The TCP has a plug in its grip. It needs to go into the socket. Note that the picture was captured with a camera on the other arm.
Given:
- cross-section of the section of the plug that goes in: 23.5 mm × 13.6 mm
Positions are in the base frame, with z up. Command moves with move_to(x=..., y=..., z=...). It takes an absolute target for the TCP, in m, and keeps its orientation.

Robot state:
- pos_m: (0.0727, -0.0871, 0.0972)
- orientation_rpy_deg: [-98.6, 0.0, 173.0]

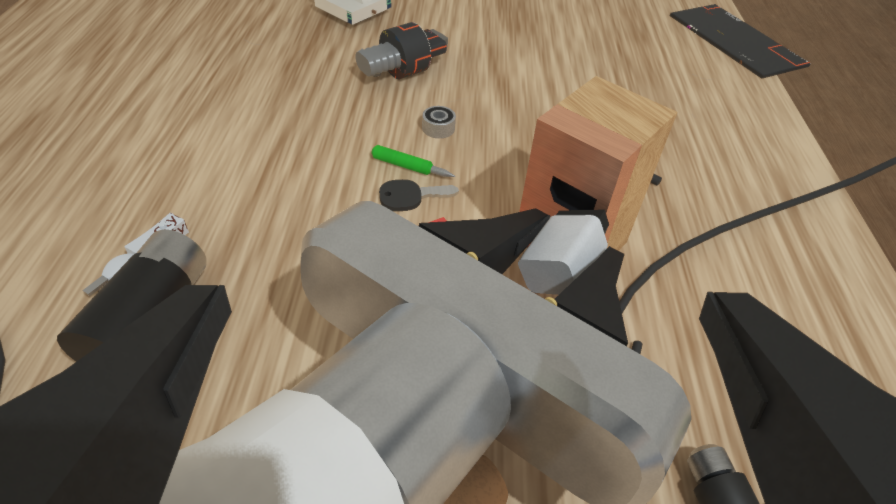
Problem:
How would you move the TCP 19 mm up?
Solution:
move_to(x=0.0727, y=-0.0871, z=0.1162)
